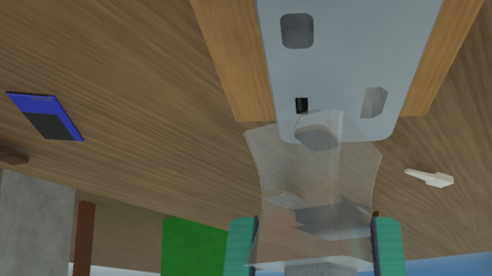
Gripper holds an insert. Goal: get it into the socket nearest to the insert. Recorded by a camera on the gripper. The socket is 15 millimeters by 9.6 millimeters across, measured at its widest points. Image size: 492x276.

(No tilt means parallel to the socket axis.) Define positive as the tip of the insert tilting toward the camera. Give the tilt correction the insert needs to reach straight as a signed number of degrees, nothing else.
-2
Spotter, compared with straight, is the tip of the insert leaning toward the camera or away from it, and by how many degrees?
Toward the camera, 2°
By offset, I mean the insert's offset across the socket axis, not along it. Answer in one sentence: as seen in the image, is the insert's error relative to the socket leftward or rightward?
Its error is rightward.
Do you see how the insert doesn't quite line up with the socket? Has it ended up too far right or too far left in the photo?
It's ended up too far right.
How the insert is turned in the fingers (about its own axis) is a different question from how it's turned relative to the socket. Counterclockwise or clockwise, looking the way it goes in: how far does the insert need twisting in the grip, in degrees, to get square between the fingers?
clockwise, 26 degrees
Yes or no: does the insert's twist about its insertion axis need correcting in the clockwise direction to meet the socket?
Yes
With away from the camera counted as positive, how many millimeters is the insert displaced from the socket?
-1.5 mm
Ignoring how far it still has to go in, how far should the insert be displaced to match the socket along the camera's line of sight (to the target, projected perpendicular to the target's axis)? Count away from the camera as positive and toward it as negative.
+1.5 mm
